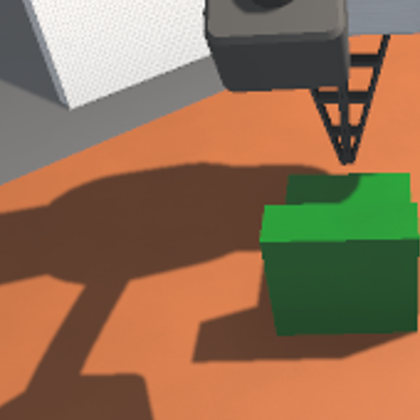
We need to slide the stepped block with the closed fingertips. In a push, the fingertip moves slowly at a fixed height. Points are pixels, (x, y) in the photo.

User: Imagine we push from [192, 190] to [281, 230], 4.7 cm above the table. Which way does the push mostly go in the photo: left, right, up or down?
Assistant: right

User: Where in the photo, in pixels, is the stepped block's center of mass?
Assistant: [346, 250]

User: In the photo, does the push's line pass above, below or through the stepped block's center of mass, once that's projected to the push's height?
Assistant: Below it

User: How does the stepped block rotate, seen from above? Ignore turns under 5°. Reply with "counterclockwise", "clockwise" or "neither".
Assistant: counterclockwise
